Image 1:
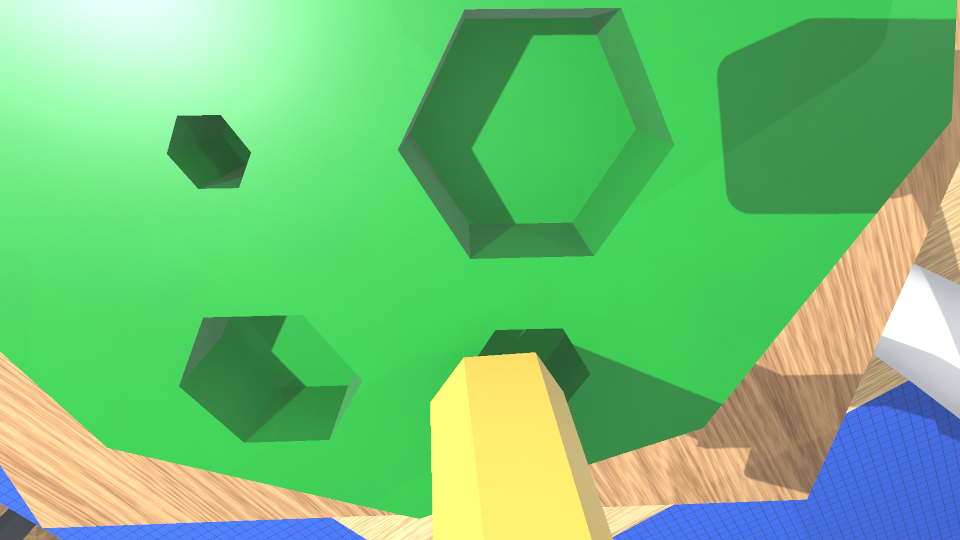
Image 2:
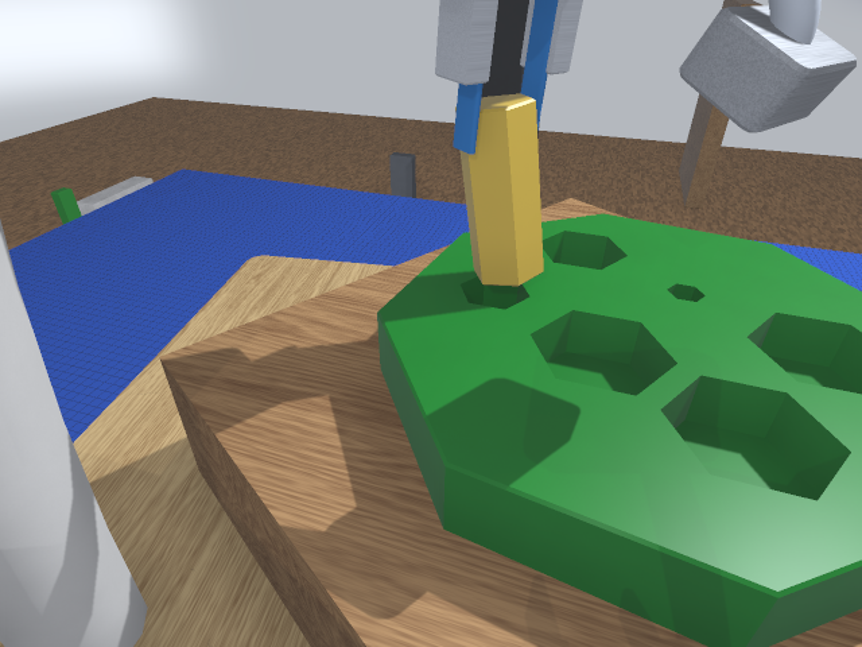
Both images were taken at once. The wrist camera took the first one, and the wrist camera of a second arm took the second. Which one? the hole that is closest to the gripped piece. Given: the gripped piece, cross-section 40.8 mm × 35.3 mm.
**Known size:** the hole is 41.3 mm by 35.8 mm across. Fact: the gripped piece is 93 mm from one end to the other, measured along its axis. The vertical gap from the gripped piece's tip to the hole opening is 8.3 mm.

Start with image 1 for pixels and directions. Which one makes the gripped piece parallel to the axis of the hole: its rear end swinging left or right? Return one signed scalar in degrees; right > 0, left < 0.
-3.2
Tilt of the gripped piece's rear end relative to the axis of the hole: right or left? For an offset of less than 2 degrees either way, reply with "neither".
Right
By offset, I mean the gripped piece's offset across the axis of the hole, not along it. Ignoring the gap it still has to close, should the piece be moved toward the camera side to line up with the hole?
No
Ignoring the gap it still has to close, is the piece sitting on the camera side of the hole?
Yes
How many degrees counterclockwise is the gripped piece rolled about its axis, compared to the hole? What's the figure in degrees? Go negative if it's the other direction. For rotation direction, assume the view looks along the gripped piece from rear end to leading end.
-0.7
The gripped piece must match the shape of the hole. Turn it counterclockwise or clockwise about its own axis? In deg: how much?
0.7 degrees counterclockwise
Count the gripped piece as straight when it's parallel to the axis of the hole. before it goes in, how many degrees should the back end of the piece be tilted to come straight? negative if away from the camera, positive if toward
+8.7°
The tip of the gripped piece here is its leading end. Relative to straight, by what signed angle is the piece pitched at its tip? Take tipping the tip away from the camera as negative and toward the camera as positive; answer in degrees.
+8.7°
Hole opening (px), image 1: x=527, y=375
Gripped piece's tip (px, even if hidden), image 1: x=497, y=394
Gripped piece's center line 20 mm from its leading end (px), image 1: x=507, y=452
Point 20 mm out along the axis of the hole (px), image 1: x=536, y=421
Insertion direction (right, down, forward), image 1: [-0.03, -0.43, 0.90]
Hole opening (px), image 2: x=494, y=290
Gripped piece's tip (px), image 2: x=508, y=272
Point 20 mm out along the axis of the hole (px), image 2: x=497, y=259
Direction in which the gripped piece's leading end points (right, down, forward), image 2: [0.15, 0.85, 0.51]
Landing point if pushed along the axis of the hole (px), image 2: x=506, y=284
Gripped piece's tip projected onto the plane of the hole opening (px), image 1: x=495, y=376
